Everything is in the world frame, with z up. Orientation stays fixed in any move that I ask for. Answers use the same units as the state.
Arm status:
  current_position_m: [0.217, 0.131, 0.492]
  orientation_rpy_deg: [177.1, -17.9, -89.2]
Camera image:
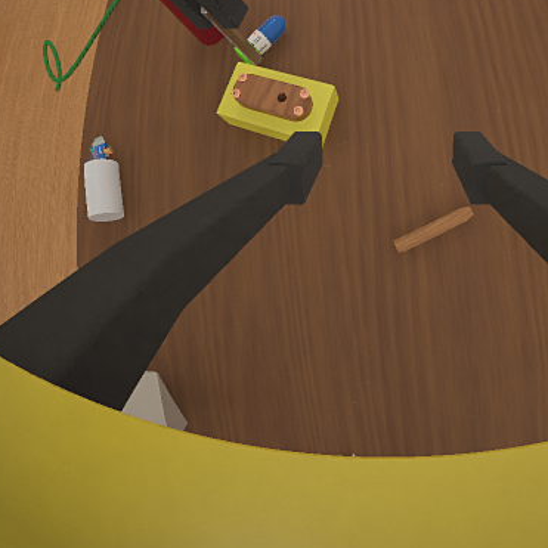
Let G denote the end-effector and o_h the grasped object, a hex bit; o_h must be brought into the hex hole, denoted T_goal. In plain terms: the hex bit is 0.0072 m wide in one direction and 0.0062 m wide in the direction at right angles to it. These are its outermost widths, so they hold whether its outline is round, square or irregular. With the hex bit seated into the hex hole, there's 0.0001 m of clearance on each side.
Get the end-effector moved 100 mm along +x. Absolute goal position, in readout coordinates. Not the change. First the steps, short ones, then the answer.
Now at [0.217, 0.131, 0.492]
Move by [0.100, 0.000, 0.000]
x: 0.217 + 0.100 = 0.317
y: 0.131 + 0.000 = 0.131
z: 0.492 + 0.000 = 0.492
So: [0.317, 0.131, 0.492]
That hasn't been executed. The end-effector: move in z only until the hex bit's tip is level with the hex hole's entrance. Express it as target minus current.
[0.000, 0.000, -0.058]
